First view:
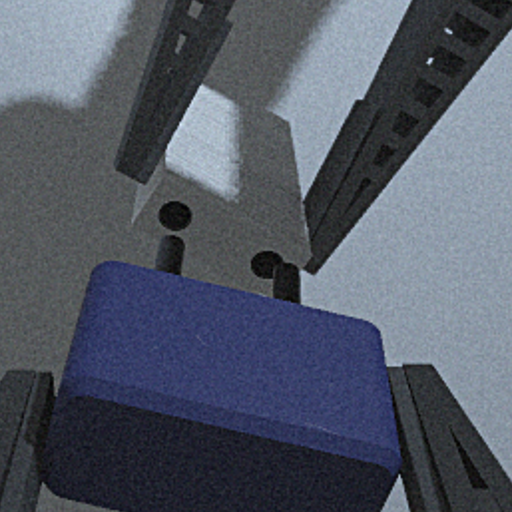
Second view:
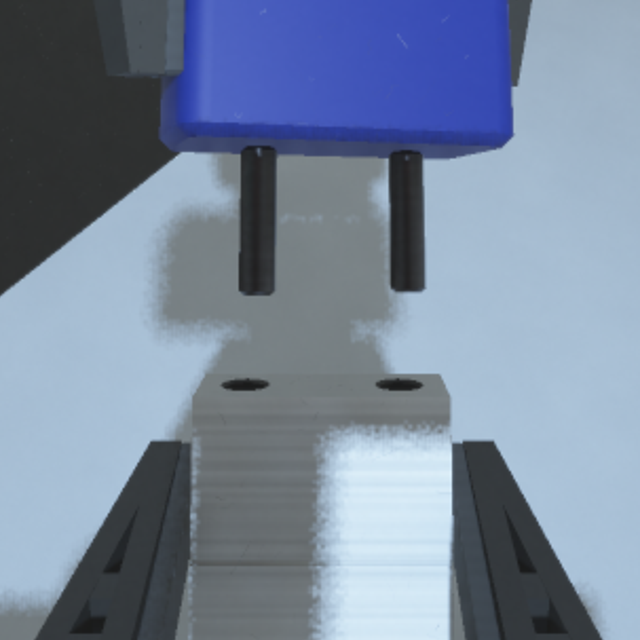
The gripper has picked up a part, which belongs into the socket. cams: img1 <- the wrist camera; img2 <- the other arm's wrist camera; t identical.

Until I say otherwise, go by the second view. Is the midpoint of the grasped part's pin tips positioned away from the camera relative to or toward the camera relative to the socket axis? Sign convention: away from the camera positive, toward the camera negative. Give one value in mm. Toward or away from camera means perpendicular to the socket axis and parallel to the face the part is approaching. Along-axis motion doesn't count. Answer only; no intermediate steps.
-4.8

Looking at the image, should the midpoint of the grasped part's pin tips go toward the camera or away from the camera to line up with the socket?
Away
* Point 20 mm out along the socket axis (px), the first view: [221, 316]

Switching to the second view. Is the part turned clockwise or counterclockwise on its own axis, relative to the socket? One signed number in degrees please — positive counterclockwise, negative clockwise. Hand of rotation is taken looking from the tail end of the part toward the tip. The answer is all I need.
17.4
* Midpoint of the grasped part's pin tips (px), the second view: [334, 293]
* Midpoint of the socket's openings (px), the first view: [221, 240]
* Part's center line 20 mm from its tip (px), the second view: [334, 127]
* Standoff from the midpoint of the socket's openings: 11.8 mm

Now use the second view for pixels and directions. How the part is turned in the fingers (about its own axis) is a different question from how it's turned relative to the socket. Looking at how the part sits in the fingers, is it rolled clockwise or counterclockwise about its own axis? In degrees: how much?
Clockwise, 15.2°

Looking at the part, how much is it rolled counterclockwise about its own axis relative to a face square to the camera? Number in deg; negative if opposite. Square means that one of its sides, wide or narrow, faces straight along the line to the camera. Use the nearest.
17.5
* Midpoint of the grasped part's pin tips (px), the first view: [229, 257]
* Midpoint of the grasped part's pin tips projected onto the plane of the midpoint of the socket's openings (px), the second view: [334, 395]

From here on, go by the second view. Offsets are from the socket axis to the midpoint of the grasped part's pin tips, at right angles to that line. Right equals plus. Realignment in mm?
-1.5 mm

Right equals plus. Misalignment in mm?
1.5 mm
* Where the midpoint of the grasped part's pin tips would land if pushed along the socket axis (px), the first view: [228, 216]
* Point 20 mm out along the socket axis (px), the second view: [322, 220]

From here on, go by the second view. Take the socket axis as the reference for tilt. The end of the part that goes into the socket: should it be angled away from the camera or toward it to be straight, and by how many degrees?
Away from the camera, 5.6°

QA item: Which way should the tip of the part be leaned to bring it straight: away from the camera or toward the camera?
The tip should be leaned 5.6° away from the camera.
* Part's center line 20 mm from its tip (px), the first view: [223, 353]
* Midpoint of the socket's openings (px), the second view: [322, 384]
